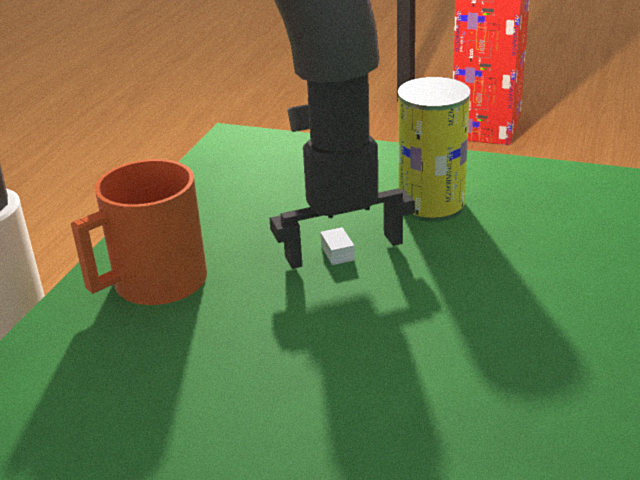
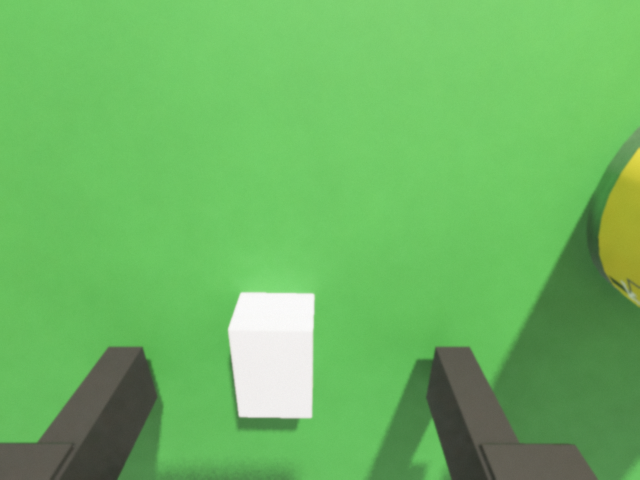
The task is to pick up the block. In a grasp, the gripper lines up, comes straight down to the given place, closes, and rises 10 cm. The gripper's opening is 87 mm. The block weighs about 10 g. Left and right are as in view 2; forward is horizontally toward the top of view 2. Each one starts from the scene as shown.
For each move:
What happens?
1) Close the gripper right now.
It's held firmly, and lifts cleanly.
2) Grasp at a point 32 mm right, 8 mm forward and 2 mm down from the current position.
A finger hits the block on the way in.
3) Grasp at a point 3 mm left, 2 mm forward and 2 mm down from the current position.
It's held firmly, and lifts cleanly.
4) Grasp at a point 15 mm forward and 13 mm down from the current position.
A finger hits the table on the way in.
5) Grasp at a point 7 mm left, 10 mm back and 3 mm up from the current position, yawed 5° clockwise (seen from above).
It's held firmly, and lifts cleanly.
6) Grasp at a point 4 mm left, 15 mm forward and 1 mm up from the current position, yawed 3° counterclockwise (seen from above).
It's held firmly, and lifts cleanly.
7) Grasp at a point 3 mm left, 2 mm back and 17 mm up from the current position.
The fingers miss it, and close on air.
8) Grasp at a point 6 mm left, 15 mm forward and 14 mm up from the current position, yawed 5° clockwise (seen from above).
The fingers miss it, and close on air.
